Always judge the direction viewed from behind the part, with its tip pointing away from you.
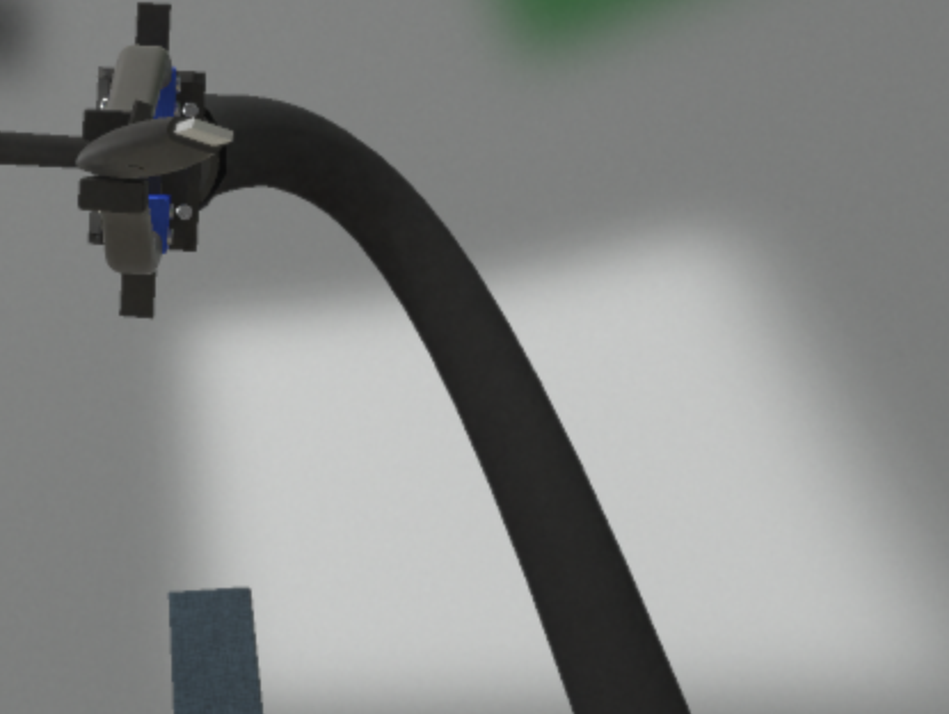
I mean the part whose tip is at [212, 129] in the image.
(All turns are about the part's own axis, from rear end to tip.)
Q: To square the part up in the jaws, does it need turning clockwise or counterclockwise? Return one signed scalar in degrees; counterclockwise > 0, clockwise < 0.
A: -14
